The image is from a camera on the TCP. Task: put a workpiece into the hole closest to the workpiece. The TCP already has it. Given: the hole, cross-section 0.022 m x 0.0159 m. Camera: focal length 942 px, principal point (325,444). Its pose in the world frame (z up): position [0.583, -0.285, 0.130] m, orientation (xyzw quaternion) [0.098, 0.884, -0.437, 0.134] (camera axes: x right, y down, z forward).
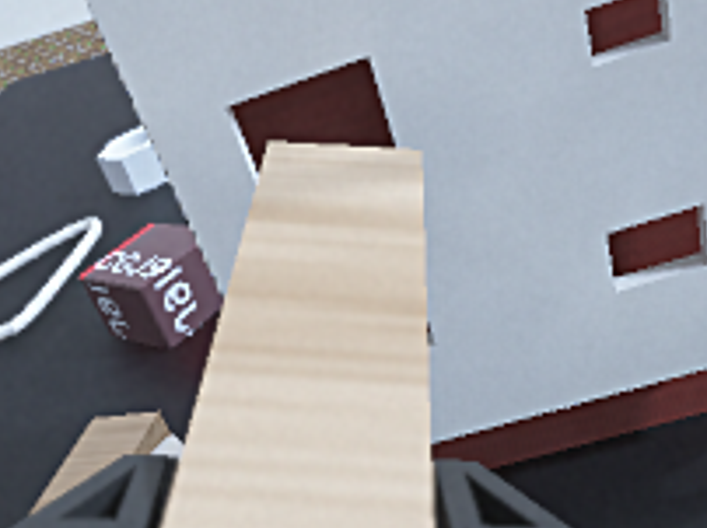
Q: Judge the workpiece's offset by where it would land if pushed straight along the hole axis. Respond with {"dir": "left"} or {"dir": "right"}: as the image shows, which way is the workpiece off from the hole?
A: {"dir": "right"}
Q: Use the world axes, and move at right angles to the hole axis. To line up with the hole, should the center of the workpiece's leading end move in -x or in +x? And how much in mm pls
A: +x, 3 mm
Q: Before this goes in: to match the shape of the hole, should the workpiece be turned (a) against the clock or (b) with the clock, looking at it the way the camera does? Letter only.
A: a
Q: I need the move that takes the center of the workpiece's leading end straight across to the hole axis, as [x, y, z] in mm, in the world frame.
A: [3.1, -0.1, 2.8]
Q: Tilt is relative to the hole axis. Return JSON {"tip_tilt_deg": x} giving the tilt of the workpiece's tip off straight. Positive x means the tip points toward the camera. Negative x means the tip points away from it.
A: {"tip_tilt_deg": 3}
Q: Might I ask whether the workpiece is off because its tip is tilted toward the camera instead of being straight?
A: Yes
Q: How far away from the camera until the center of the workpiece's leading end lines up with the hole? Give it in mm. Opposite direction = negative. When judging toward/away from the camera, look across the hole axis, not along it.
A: -2
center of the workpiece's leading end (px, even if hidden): (343,193)
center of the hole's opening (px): (313,133)
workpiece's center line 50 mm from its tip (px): (315,429)
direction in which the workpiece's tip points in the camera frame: [0.07, -0.65, 0.76]
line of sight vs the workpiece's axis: 26°
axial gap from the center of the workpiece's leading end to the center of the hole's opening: 18 mm
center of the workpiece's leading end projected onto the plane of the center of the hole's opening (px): (339,144)
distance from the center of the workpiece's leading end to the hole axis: 4 mm
